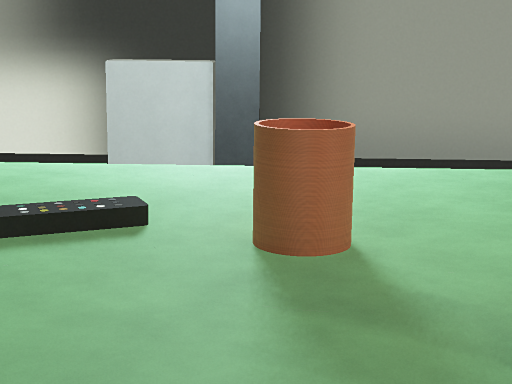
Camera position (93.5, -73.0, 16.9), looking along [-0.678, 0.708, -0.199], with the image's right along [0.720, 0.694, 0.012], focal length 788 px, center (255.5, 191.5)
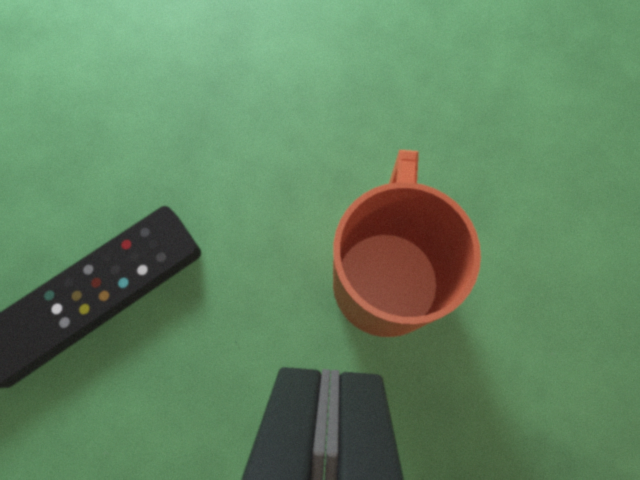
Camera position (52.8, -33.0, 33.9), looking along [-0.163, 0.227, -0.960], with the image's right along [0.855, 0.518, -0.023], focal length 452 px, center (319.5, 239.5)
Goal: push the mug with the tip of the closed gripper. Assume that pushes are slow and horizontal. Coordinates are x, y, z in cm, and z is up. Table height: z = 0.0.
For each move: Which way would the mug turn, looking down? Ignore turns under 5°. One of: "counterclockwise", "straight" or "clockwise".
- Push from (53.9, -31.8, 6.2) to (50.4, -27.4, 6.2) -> clockwise
